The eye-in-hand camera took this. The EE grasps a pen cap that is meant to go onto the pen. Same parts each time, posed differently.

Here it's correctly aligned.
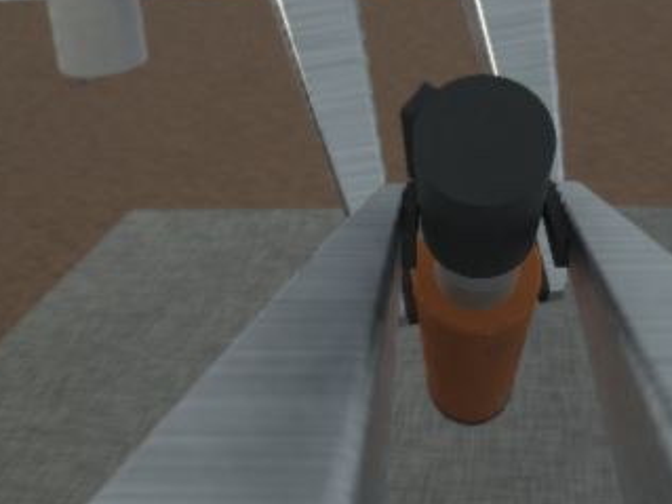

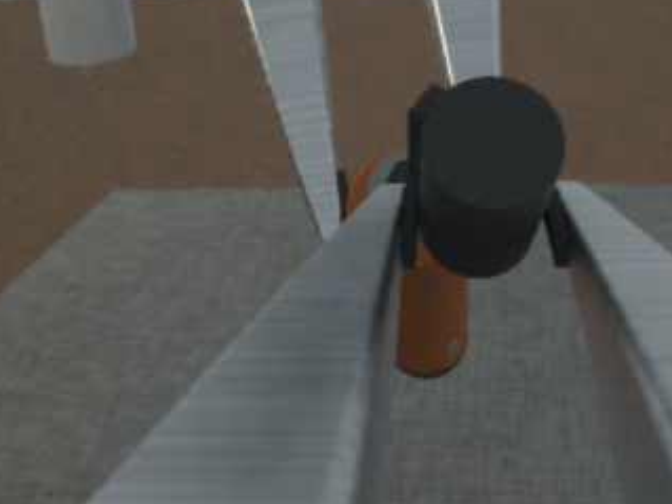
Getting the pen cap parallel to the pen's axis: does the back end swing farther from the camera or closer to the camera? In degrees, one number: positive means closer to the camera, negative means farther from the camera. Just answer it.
-0.8
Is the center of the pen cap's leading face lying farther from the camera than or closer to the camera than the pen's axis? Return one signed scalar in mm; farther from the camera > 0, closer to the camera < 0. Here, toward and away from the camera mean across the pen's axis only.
-11.8
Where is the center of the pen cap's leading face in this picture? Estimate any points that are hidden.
[476, 221]
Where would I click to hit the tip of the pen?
[404, 172]
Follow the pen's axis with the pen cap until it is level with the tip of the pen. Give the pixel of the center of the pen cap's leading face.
[475, 240]
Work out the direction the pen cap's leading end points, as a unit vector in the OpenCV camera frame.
[0.01, 0.46, 0.89]

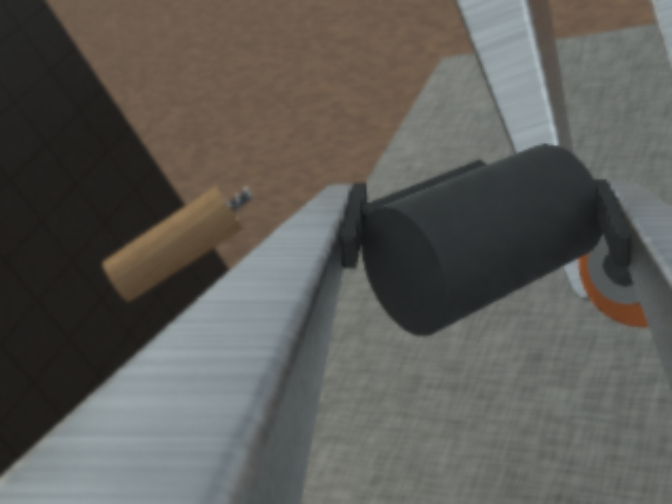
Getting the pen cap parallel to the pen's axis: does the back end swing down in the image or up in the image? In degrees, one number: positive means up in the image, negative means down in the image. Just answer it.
19.6
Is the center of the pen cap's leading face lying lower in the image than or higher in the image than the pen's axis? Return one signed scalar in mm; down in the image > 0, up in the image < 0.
-9.5
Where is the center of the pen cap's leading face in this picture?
[559, 200]
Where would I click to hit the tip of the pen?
[615, 265]
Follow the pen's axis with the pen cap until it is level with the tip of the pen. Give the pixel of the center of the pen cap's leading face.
[604, 207]
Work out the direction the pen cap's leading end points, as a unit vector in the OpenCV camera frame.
[0.77, -0.22, 0.60]

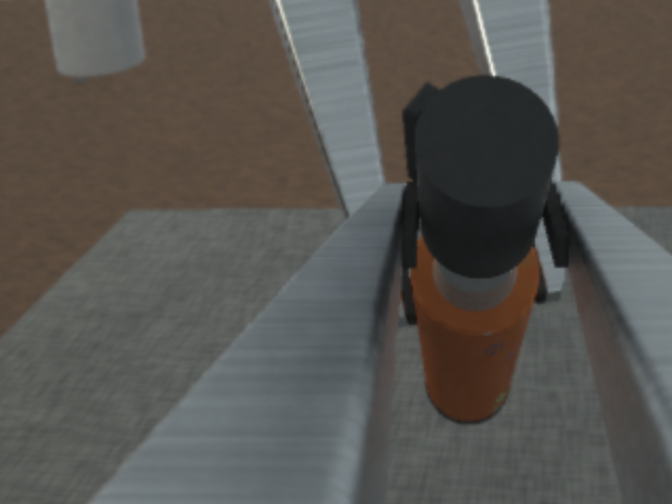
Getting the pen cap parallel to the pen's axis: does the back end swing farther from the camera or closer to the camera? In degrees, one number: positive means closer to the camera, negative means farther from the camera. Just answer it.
-0.1
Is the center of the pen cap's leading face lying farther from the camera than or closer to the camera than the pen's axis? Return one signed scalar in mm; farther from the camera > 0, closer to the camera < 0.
-0.2
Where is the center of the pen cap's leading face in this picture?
[478, 221]
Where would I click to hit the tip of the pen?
[476, 241]
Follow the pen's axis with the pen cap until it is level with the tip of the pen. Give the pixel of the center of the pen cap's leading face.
[477, 243]
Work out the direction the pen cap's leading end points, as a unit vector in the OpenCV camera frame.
[0.04, 0.47, 0.88]
